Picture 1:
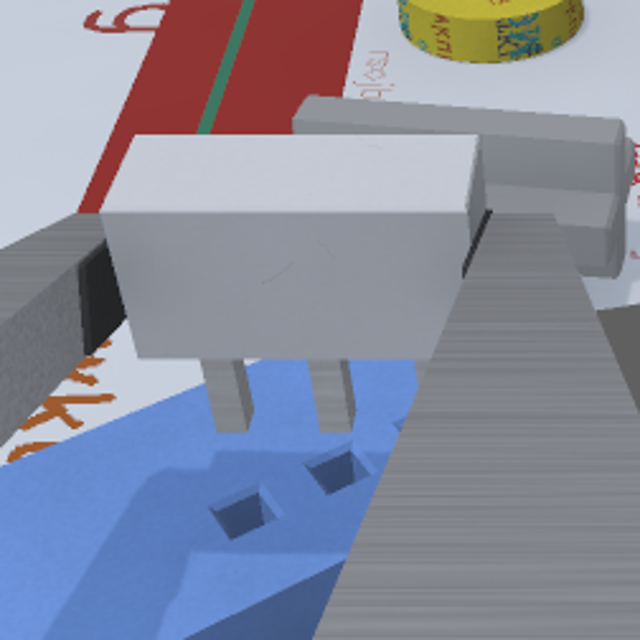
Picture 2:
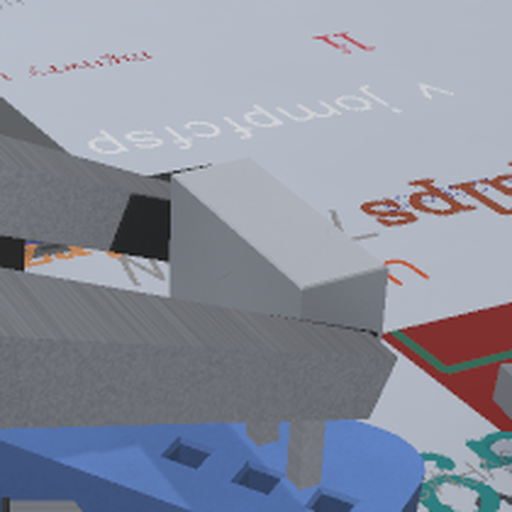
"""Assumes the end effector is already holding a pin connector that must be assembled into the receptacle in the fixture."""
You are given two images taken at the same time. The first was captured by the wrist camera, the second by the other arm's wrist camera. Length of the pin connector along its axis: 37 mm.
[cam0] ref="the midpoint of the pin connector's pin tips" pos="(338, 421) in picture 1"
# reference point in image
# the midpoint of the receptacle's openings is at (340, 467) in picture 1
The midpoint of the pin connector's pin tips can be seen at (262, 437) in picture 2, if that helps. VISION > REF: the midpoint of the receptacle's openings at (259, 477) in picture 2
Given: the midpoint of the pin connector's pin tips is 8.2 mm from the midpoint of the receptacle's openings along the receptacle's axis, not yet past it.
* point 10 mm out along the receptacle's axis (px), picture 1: (332, 403)
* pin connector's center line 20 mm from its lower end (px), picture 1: (316, 292)
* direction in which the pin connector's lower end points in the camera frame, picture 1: [0.00, 0.82, 0.57]
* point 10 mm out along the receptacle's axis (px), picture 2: (266, 423)
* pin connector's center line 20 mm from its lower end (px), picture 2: (268, 323)
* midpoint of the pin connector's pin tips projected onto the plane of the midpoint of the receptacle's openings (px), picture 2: (255, 481)
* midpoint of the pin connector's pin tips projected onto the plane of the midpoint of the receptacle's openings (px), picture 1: (345, 473)

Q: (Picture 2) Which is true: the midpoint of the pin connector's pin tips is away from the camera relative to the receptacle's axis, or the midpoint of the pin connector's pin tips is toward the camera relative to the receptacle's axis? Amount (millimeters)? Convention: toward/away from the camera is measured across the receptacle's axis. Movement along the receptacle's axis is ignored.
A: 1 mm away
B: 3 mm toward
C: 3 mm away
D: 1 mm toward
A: D

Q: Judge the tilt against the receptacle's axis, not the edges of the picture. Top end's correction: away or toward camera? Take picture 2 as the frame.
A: away

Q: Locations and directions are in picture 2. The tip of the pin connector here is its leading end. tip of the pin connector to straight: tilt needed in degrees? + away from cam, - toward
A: -2°

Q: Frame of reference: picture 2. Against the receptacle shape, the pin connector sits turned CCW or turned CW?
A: CW

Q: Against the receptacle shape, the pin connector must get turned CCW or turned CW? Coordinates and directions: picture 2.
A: CCW

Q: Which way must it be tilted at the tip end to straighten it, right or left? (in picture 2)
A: left

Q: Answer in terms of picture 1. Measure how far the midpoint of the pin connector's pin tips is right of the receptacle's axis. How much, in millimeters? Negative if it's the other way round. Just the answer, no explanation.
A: 0
